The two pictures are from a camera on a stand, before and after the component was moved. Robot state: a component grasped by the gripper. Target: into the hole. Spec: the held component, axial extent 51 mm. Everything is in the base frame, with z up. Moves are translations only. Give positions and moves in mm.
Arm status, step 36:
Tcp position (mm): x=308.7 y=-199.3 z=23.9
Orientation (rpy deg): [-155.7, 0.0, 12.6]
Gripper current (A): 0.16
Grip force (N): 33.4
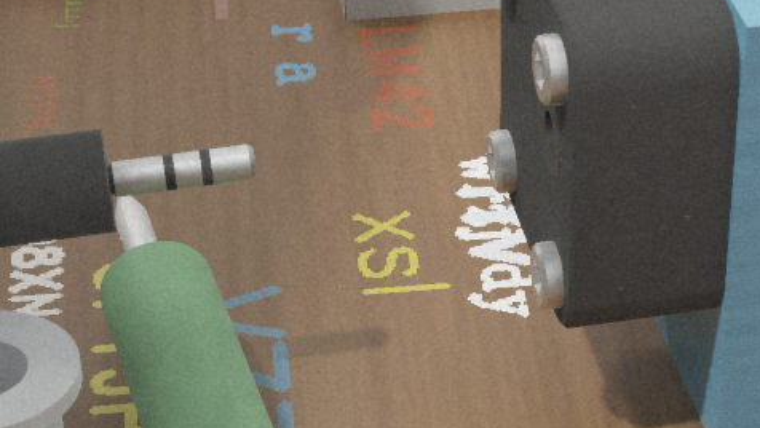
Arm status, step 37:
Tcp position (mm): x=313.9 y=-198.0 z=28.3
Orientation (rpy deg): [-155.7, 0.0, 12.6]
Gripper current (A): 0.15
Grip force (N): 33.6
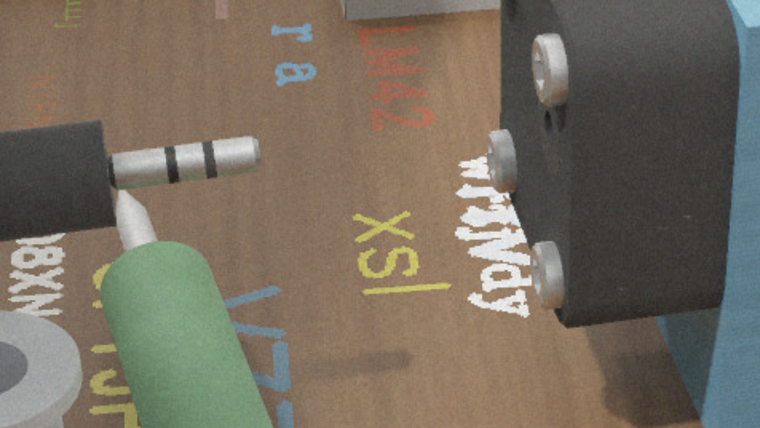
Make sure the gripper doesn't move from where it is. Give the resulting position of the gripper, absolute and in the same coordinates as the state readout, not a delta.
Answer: x=313.9 y=-198.0 z=28.3
